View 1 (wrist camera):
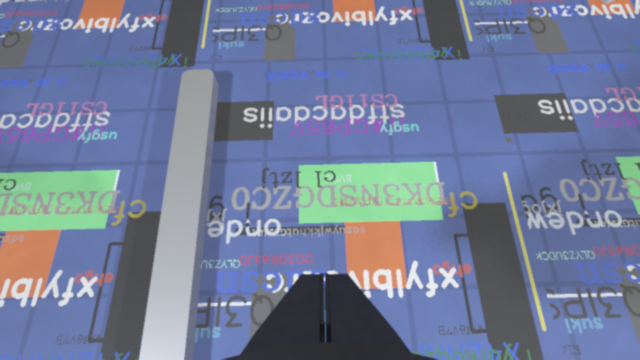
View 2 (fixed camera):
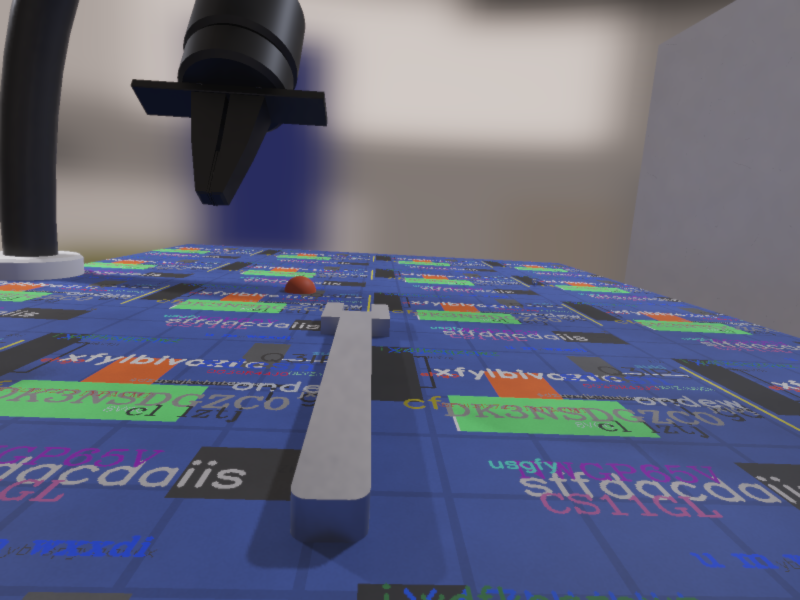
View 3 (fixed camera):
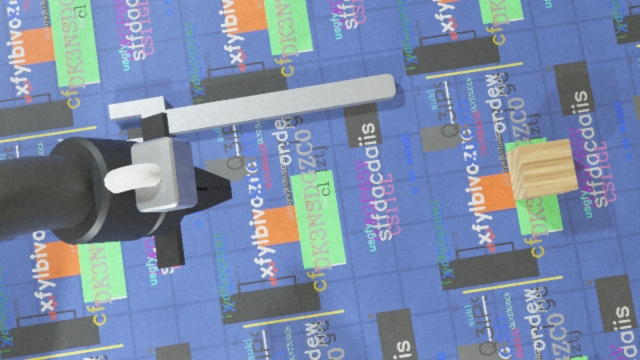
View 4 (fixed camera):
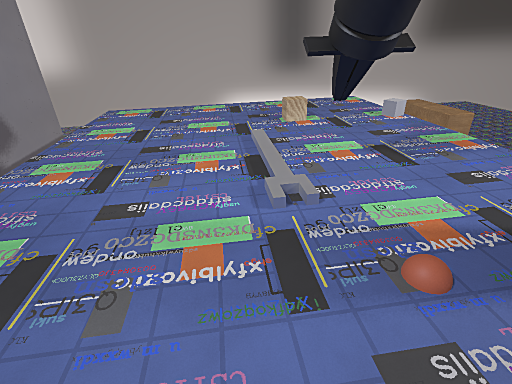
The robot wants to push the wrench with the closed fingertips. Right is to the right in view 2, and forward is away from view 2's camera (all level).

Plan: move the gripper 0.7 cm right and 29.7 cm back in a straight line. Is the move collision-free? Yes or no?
Yes
